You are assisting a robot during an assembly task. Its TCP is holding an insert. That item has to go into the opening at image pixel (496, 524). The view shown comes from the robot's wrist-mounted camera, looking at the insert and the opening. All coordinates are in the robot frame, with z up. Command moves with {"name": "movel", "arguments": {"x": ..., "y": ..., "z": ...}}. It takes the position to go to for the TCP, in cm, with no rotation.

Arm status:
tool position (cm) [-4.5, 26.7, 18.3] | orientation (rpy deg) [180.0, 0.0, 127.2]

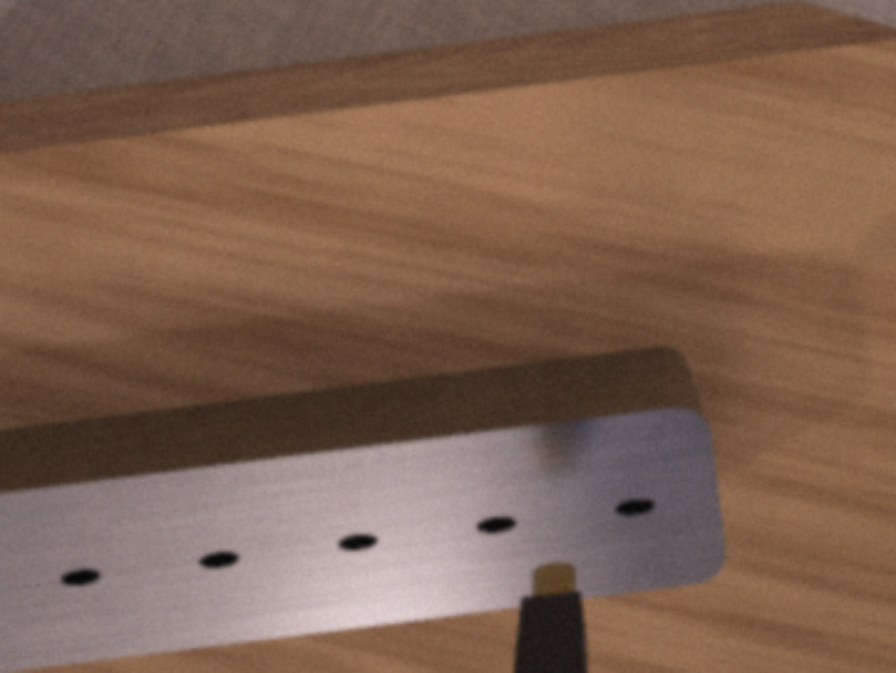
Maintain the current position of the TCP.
{"name": "movel", "arguments": {"x": -4.5, "y": 26.7, "z": 18.3}}

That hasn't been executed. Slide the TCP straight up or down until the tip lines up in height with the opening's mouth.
{"name": "movel", "arguments": {"x": -4.5, "y": 26.7, "z": 17.1}}

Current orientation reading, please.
[180.0, 0.0, 127.2]
